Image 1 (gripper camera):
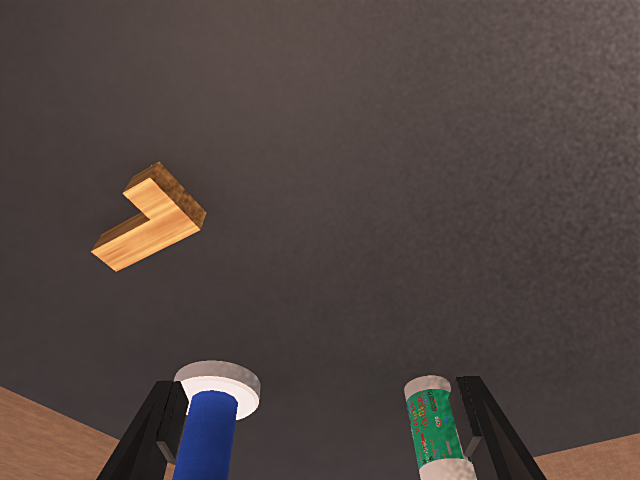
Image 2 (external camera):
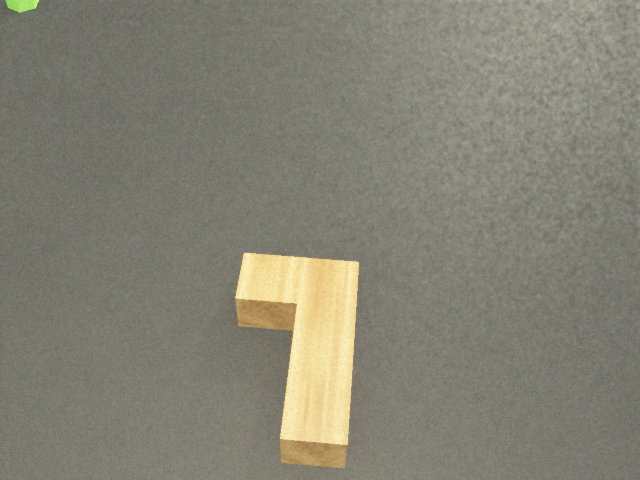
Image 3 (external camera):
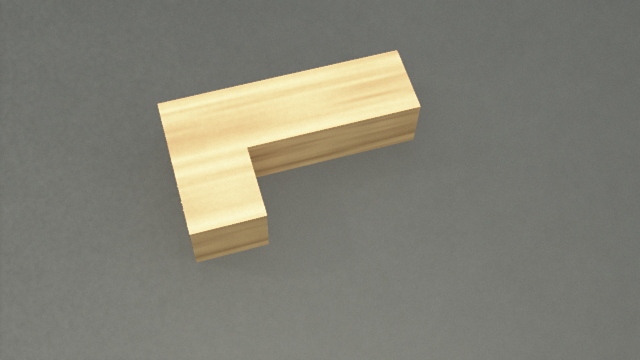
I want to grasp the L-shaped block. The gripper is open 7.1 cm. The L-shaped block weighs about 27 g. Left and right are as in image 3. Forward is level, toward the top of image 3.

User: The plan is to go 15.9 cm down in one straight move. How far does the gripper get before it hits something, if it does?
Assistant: All the way
